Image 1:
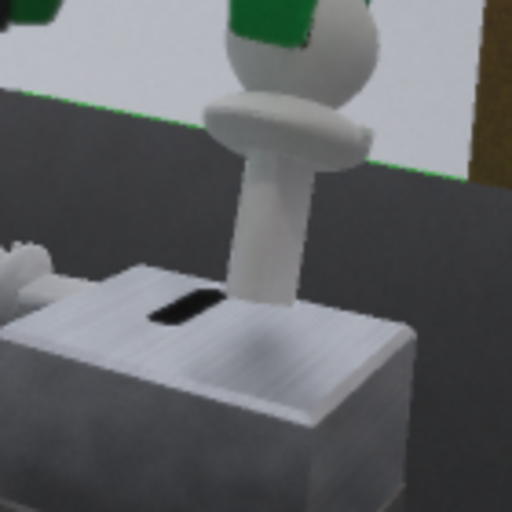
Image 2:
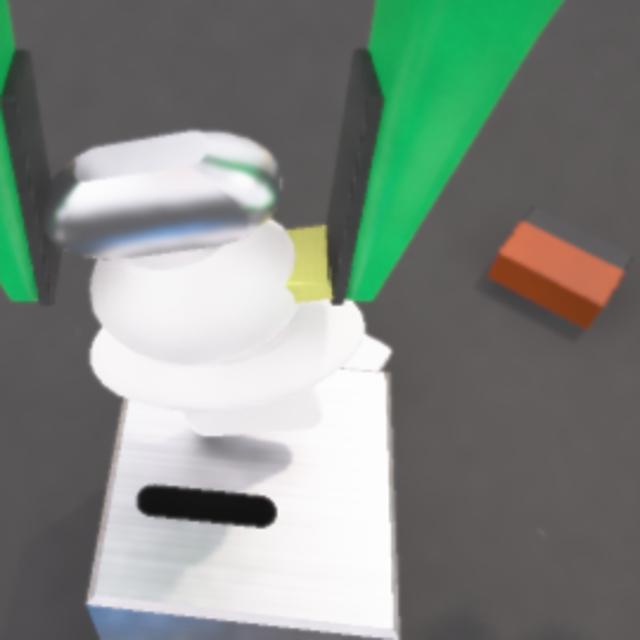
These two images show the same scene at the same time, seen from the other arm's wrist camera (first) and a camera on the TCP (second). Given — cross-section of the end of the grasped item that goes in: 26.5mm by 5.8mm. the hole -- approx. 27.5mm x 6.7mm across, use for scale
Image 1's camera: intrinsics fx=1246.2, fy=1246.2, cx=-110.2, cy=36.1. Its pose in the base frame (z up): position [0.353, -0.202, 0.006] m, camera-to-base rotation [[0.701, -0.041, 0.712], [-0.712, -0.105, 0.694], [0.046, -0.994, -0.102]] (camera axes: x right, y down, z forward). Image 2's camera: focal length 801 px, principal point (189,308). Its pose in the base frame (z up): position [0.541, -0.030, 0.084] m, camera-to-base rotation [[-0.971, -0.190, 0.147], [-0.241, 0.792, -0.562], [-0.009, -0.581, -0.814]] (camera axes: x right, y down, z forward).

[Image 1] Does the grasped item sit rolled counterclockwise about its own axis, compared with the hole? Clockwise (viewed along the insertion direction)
Yes

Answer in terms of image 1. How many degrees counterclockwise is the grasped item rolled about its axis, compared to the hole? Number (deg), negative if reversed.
+2.7

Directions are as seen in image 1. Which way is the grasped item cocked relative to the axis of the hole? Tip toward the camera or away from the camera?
Toward

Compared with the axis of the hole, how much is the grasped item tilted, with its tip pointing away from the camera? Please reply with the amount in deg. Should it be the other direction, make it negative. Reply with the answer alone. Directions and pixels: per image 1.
-14.6

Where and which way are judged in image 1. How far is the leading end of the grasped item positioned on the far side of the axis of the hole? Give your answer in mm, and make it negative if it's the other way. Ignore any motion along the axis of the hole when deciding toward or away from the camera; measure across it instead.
-13.6

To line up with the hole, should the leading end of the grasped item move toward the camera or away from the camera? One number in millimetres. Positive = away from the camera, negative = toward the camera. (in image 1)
+13.6

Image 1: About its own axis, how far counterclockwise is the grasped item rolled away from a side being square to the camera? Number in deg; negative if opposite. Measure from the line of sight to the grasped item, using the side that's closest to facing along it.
-15.9

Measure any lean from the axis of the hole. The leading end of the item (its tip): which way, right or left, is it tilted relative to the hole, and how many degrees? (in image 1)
Left, 4.8°

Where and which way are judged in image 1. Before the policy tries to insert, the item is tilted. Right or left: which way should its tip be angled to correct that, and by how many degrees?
Right, 4.8 degrees

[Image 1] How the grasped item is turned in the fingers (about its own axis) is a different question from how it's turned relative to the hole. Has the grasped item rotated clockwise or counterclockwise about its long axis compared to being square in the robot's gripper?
Clockwise

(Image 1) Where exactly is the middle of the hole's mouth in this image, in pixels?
(189,305)

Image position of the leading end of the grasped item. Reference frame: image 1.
(260,301)

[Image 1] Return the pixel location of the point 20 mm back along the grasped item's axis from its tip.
(278,185)

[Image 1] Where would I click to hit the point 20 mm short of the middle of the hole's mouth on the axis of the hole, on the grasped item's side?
(197,199)

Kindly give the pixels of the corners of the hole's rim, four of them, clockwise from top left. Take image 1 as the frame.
(140,318), (202,286), (235,293), (176,327)

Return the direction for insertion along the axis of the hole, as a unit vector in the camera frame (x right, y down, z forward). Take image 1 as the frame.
[-0.05, 0.99, 0.10]

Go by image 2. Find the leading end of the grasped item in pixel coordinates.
(257,420)

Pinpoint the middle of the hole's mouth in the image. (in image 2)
(206,505)

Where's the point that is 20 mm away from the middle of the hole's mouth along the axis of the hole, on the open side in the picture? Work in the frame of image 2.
(207,461)

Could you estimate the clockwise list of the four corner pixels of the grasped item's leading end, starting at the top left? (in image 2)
(198,412), (320,403), (320,428), (196,437)

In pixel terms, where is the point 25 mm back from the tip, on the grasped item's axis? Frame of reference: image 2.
(227,353)

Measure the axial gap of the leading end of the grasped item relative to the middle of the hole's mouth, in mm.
6.5

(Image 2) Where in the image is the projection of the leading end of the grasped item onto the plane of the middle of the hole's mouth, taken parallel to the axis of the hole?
(255,435)

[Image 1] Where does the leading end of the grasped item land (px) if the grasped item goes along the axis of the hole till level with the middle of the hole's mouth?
(257,338)
